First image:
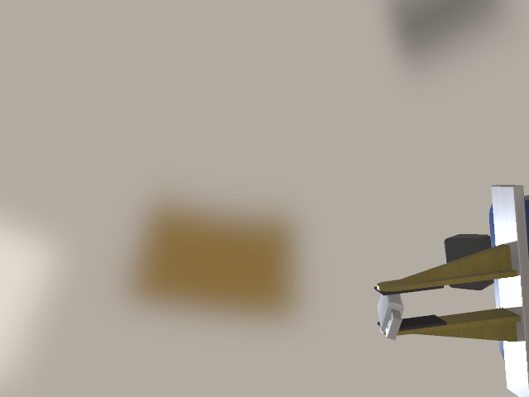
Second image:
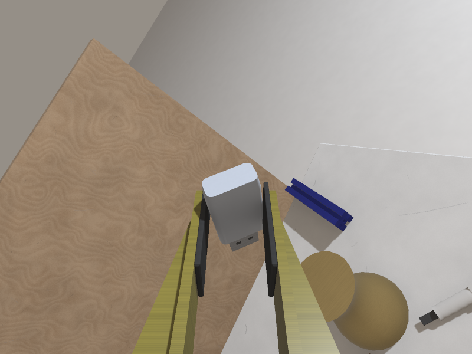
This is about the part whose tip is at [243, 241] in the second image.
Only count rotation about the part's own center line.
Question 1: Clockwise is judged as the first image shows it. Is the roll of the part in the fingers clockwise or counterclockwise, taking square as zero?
clockwise
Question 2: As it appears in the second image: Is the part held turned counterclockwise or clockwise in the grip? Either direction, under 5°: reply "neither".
counterclockwise
